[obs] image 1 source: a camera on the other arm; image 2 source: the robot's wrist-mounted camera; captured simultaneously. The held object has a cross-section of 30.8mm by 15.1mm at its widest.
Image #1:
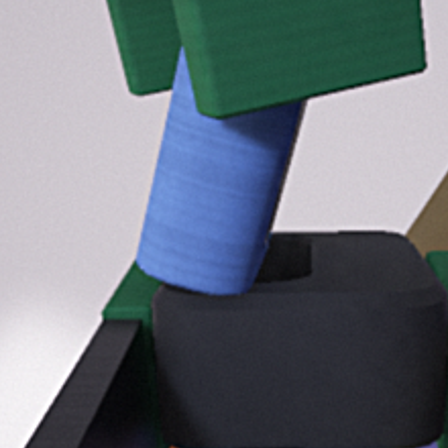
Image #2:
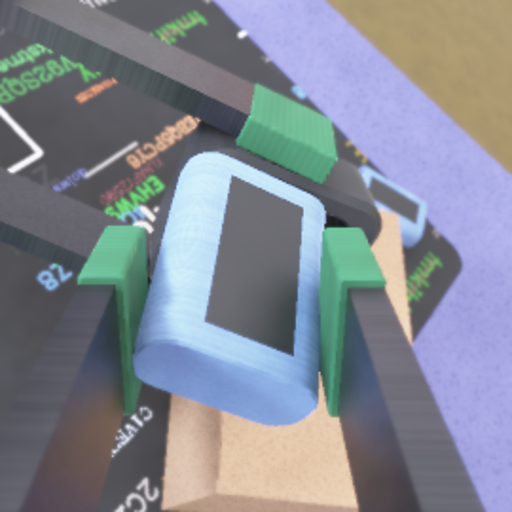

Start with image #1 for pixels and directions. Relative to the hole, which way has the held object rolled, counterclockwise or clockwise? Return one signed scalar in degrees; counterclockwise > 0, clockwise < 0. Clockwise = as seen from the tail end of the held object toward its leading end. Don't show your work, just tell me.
-2
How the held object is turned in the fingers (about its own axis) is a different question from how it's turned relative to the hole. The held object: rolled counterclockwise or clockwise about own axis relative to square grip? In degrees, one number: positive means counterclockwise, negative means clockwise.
-27
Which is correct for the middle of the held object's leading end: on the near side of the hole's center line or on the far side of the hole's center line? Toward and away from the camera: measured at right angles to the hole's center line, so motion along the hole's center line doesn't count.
near side
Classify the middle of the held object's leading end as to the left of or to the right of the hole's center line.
left
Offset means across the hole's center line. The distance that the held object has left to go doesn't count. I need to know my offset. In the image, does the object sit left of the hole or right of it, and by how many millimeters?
Left of it, 7.9 mm
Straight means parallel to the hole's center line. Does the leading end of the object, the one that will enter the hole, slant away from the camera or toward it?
away
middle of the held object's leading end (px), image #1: (207, 254)
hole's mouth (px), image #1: (261, 255)
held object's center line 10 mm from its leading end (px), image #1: (224, 187)
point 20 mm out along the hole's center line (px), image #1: (256, 124)
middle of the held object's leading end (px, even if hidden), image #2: (252, 197)
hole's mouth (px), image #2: (280, 233)
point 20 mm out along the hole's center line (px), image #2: (292, 289)
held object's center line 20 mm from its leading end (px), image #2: (241, 272)
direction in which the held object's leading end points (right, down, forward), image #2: [0.13, -0.73, 0.67]
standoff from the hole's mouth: 2.5 mm
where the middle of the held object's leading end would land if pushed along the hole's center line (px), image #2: (251, 191)
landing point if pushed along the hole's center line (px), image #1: (208, 272)
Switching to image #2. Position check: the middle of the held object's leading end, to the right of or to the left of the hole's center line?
left
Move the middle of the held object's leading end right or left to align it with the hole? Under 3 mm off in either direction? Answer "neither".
right
